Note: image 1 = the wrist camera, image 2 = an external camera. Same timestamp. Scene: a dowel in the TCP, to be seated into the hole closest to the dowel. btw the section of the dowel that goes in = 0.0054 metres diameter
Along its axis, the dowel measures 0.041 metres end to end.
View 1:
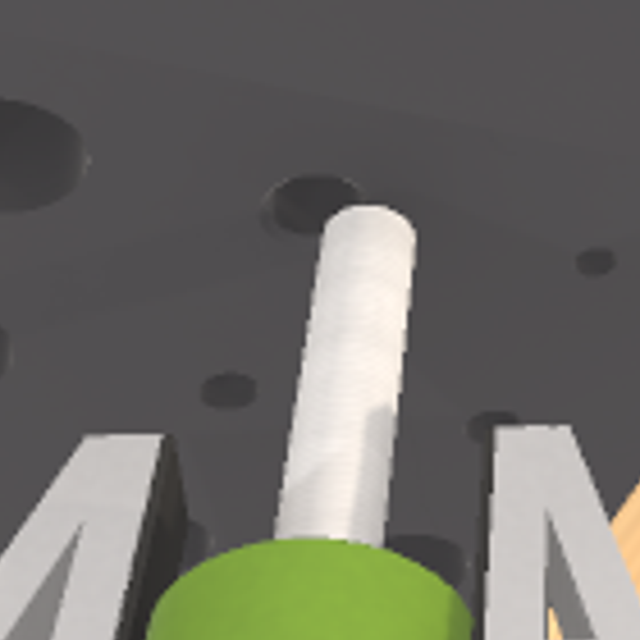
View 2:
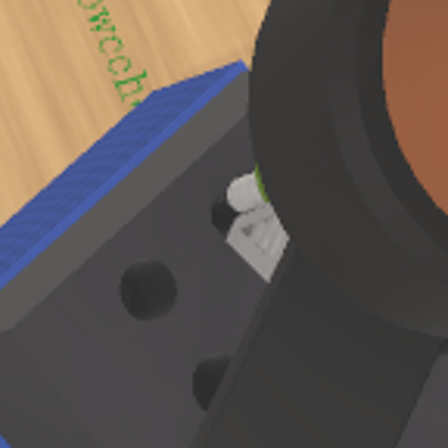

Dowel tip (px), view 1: (369, 239)
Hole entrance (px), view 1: (316, 213)
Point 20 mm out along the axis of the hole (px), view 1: (318, 497)
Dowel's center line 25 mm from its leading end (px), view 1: (324, 577)
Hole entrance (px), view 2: (229, 215)
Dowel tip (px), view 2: (244, 195)
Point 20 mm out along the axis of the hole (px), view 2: (292, 197)
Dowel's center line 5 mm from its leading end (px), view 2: (254, 191)
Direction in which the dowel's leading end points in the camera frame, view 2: [-0.35, 0.22, 0.91]
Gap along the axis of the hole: 2 mm
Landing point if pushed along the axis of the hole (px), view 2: (236, 197)
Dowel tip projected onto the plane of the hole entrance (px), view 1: (368, 207)
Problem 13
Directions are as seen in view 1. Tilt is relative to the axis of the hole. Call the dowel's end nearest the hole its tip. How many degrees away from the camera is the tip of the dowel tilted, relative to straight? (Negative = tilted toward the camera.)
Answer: 7.8°
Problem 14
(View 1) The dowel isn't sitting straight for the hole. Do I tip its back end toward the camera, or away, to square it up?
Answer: Away
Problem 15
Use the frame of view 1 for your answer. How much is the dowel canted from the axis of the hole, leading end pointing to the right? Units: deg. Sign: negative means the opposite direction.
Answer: 6.4
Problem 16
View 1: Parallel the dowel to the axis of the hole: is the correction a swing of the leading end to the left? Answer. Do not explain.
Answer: Yes
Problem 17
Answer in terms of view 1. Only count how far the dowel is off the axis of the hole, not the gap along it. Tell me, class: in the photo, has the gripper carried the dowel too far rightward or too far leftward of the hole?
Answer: It has carried it too far rightward.
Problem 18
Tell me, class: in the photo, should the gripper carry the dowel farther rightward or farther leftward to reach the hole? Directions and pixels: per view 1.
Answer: It should carry it farther leftward.
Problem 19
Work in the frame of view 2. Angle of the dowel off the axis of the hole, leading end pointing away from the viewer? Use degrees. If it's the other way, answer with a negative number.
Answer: 10.0
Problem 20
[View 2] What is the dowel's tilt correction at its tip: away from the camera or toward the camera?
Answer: The tip needs 10.0° toward the camera.
